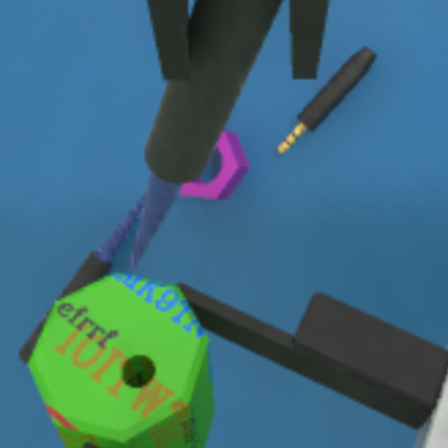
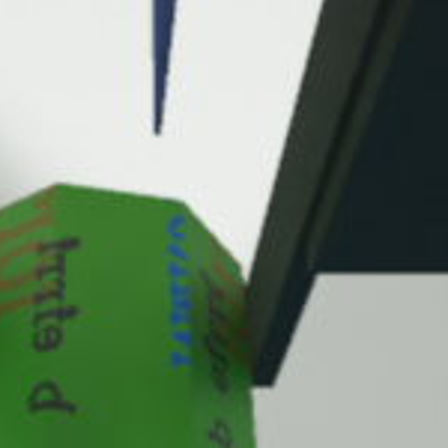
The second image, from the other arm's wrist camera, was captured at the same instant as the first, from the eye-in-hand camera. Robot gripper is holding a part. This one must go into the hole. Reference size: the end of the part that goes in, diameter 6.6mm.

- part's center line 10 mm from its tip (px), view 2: (160, 69)
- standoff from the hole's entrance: 22.7 mm
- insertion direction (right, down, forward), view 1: [-0.04, 0.64, 0.77]
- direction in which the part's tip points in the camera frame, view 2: [-0.05, 0.97, -0.24]
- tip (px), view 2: (157, 134)
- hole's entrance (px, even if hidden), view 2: (72, 241)
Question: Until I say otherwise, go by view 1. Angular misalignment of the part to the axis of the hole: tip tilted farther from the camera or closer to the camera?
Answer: farther
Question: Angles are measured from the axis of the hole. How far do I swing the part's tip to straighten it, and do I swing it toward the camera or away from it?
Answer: 9°, toward the camera
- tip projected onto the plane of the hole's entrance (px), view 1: (143, 316)
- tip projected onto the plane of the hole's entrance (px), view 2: (160, 267)
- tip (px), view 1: (132, 265)
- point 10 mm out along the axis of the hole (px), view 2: (74, 178)
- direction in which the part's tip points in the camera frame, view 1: [-0.30, 0.56, 0.77]
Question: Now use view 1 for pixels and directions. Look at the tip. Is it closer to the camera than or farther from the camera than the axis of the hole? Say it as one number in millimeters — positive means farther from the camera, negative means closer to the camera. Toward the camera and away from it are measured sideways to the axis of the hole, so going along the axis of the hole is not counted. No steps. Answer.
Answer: 11.6
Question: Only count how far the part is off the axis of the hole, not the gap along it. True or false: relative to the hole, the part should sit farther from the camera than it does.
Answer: False
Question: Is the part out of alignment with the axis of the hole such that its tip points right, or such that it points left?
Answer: left
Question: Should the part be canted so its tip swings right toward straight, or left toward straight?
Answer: Right
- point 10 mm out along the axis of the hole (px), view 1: (133, 351)
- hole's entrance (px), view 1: (138, 371)
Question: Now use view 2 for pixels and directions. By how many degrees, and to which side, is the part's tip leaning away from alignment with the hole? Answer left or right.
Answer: 3 degrees, left
